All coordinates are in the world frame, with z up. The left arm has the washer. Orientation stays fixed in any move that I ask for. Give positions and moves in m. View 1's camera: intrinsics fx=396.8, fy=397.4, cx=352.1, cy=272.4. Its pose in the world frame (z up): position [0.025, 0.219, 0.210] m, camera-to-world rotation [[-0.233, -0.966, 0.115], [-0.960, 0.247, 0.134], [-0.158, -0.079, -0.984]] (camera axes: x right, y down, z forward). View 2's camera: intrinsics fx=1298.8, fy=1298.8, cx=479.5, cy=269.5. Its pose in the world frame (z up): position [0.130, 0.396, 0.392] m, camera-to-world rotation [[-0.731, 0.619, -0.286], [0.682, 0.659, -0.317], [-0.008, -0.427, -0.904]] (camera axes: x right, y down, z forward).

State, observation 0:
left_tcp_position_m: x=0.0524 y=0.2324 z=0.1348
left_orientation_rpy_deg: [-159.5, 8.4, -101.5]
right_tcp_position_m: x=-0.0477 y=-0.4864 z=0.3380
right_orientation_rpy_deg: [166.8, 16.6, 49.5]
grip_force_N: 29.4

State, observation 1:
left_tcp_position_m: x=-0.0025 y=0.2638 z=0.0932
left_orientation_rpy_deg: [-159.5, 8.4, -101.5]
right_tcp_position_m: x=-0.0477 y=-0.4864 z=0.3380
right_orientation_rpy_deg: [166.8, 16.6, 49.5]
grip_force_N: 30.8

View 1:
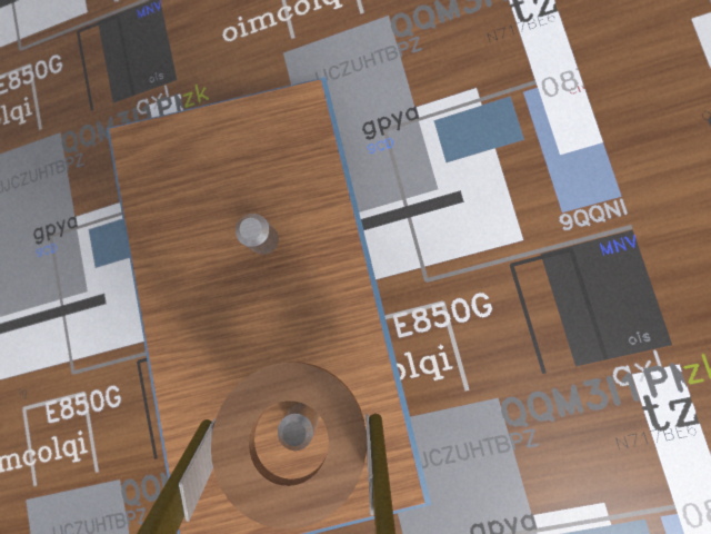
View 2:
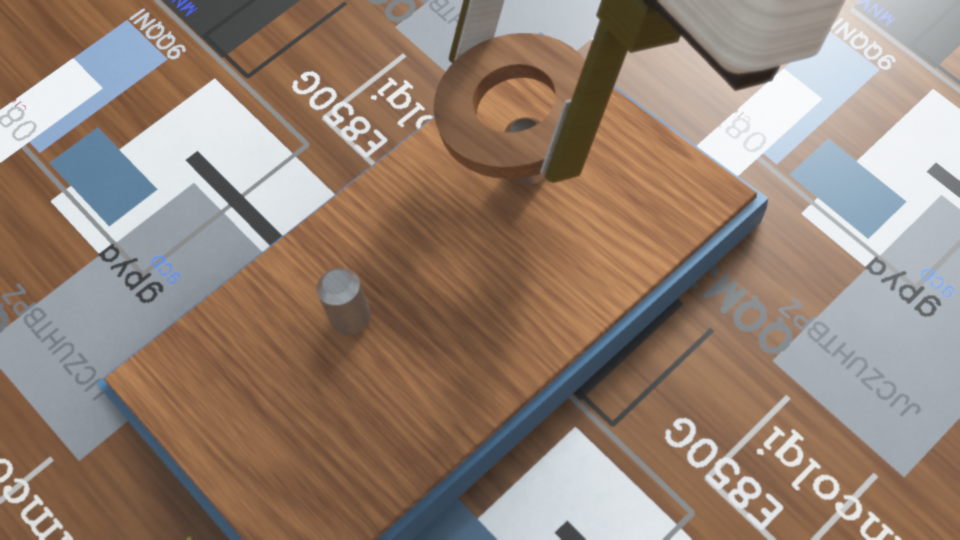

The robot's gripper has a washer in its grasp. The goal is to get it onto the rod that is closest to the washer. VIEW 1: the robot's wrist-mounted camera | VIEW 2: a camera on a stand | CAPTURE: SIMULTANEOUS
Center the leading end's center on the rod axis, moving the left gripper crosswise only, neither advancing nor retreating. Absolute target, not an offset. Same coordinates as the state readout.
x=-0.0034 y=0.2647 z=0.0933
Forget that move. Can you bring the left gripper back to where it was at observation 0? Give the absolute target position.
x=0.0524 y=0.2324 z=0.1348
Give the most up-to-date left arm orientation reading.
[-159.5, 8.4, -101.5]
